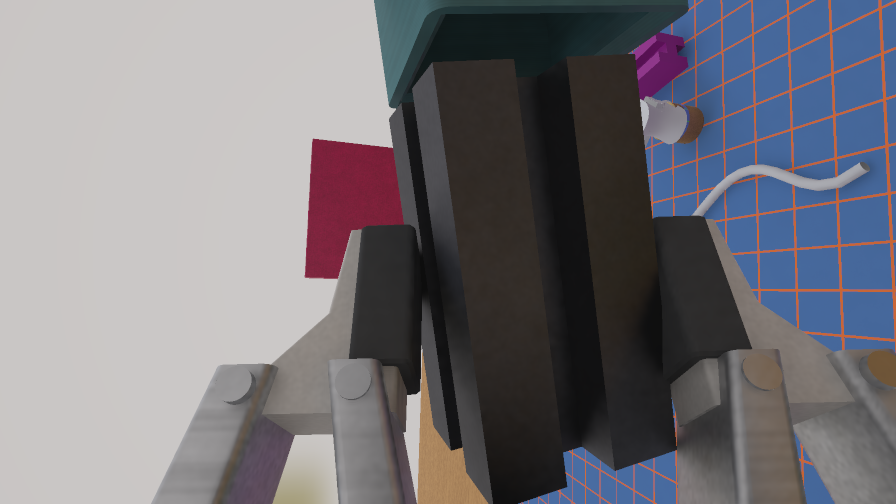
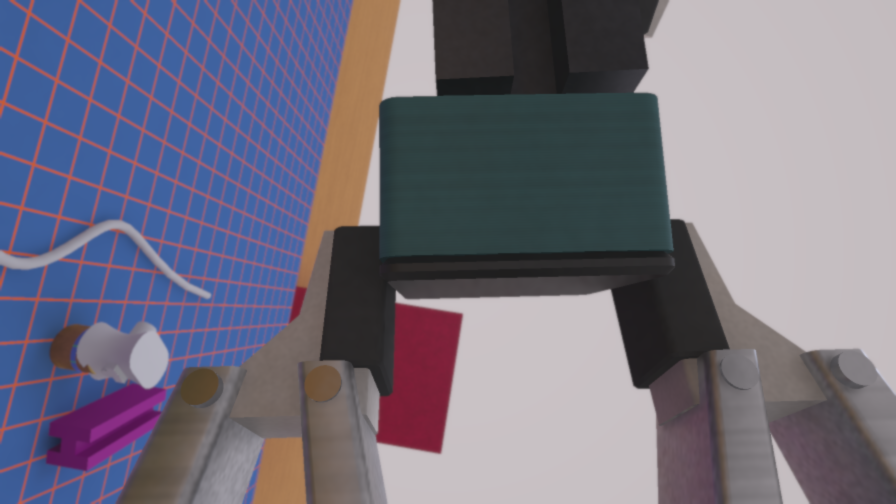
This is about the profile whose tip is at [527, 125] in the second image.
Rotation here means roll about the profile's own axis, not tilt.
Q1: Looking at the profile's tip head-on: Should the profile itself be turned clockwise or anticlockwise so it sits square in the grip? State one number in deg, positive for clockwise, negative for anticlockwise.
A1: 19
